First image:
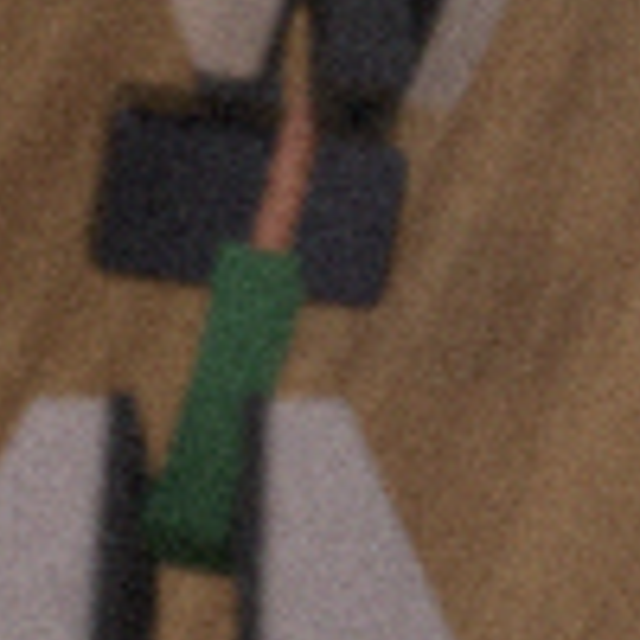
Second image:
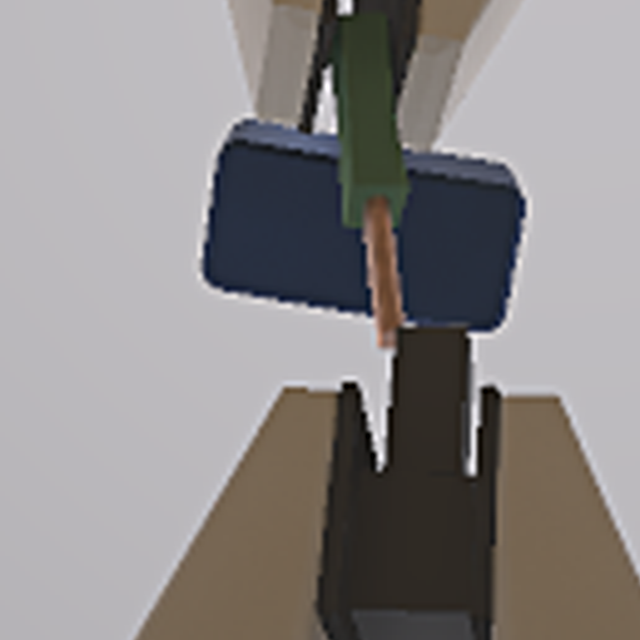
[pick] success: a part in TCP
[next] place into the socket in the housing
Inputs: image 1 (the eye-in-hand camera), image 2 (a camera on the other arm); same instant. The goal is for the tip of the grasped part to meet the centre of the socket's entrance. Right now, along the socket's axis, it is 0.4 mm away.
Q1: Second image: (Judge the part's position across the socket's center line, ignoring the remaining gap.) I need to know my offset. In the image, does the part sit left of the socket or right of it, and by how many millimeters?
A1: Left of it, 4 mm
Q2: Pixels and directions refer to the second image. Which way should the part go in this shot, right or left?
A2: It should go right.
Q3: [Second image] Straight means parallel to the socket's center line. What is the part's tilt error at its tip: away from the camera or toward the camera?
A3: The tip is off by 5° away from the camera.
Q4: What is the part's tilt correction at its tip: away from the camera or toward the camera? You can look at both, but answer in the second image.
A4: The tip needs 5° toward the camera.
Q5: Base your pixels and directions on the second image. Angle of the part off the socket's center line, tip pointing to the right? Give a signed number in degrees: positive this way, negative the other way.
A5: 11
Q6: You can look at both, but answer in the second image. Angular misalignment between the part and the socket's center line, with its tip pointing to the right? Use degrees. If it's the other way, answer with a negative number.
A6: 11
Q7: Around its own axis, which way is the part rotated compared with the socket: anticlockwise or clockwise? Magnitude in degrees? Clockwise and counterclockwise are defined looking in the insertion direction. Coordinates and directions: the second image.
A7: Unclear from this view: somewhere between 11° clockwise and 32° anticlockwise. A closer look or another angle would help.
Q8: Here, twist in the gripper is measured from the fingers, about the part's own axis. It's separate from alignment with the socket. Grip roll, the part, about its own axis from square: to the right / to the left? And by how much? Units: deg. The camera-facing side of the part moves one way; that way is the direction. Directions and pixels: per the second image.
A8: Unclear from this view: somewhere between 10° left and 33° right. A closer look or another angle would help.
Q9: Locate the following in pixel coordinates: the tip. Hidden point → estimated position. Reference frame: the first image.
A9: (305, 113)
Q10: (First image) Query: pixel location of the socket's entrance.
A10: (358, 114)
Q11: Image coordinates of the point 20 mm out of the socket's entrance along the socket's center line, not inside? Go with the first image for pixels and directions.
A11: (361, 348)
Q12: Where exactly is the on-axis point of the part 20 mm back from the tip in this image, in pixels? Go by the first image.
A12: (242, 351)
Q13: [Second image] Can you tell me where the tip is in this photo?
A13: (391, 340)
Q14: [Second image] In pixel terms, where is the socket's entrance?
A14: (436, 347)
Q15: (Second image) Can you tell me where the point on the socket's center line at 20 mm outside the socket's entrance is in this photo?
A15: (449, 170)
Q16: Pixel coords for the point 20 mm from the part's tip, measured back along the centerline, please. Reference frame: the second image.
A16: (369, 153)
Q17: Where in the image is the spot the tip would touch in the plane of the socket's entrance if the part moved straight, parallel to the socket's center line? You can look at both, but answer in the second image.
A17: (391, 344)
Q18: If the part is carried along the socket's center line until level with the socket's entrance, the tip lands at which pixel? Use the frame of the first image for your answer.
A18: (305, 108)
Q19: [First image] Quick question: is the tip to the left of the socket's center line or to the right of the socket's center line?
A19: Left
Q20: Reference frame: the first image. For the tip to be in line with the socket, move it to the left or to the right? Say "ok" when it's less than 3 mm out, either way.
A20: Right
